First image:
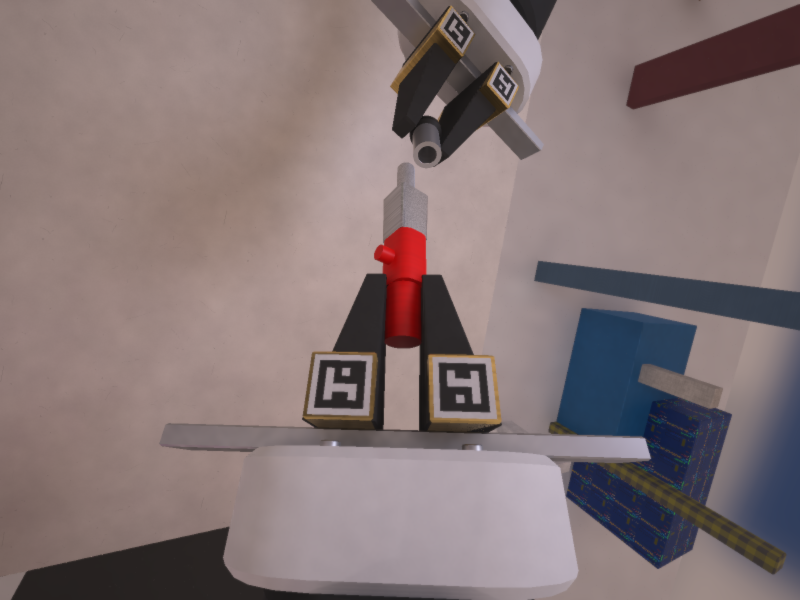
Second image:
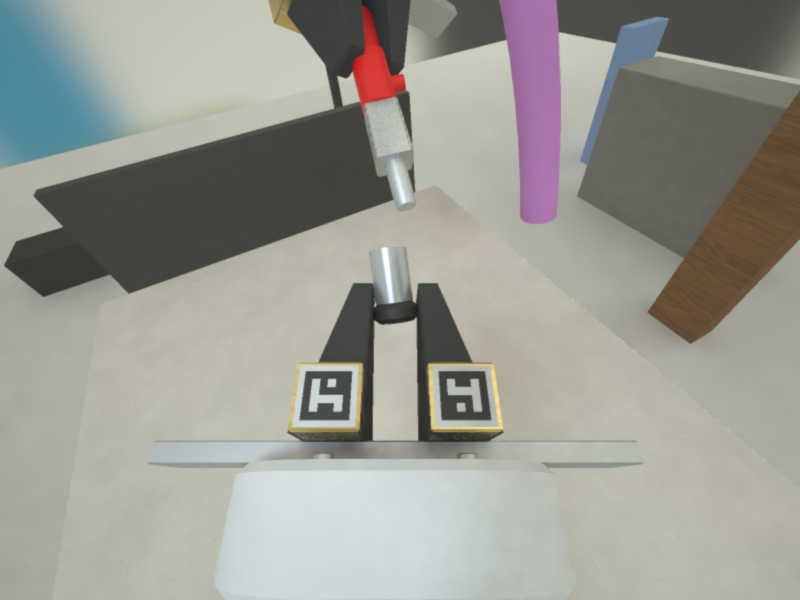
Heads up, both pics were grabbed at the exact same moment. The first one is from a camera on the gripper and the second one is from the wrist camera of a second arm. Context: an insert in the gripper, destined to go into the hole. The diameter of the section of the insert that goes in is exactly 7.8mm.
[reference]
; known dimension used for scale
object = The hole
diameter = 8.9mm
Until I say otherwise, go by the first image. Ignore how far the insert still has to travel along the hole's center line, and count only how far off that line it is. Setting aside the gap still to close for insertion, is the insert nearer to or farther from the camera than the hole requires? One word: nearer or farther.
nearer
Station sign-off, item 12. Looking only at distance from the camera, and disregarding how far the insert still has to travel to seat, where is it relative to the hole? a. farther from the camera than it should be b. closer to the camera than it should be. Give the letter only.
b
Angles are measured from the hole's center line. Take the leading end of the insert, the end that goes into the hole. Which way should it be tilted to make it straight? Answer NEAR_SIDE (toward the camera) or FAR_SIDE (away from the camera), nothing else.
FAR_SIDE
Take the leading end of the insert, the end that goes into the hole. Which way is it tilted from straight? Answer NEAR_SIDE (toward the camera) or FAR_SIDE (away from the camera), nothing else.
NEAR_SIDE
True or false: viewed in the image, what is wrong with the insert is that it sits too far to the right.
False
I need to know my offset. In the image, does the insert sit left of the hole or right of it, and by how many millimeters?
Left of it, 10 mm
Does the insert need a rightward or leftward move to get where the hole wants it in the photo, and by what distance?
Rightward, 10 mm
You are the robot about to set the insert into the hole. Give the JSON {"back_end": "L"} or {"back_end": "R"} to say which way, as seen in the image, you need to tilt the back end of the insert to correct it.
{"back_end": "R"}
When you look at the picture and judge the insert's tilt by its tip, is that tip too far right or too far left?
The tip is too far right.
